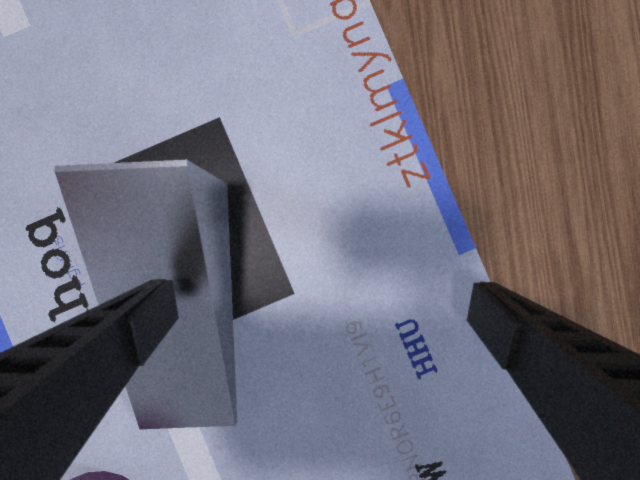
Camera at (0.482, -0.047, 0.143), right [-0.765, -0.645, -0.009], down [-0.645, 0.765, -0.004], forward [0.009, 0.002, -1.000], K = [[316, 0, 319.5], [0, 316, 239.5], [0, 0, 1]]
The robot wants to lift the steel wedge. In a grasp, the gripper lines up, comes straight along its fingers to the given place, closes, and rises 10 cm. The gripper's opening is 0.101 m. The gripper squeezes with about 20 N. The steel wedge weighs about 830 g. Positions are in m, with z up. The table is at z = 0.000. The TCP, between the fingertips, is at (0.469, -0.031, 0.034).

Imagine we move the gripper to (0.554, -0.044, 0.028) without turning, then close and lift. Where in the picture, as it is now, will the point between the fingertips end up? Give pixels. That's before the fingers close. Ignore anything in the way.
(165, 119)

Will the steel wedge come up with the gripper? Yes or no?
No

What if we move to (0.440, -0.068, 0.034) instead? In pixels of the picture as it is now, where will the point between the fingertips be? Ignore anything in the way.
(456, 272)
